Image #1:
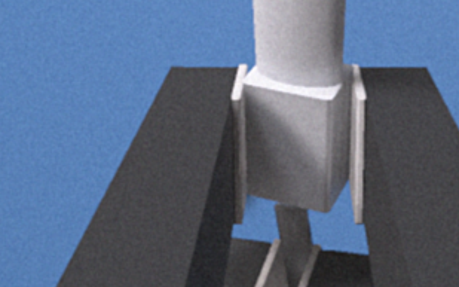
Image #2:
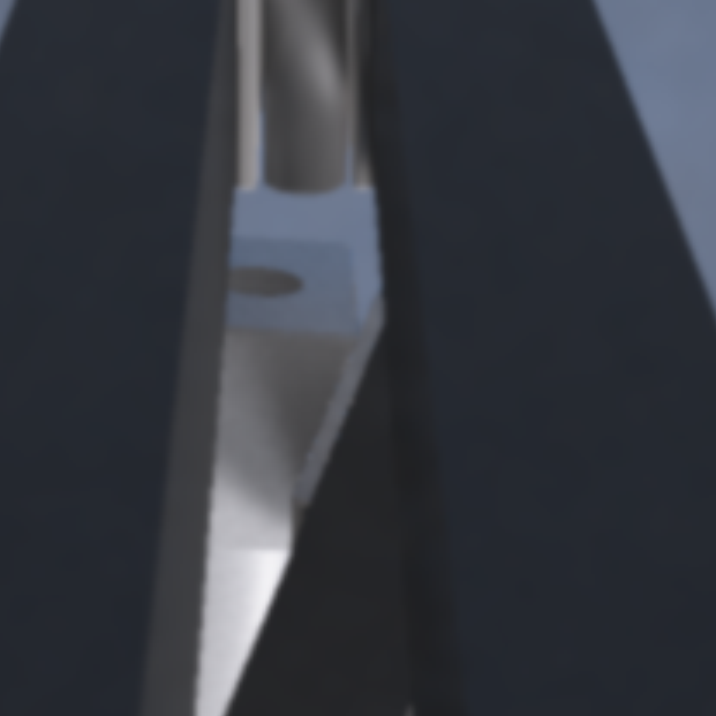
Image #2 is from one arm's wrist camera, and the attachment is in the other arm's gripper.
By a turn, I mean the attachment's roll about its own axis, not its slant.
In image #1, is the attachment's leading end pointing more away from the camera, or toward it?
Away

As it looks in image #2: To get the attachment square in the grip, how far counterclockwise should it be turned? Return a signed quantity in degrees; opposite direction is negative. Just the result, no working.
-21
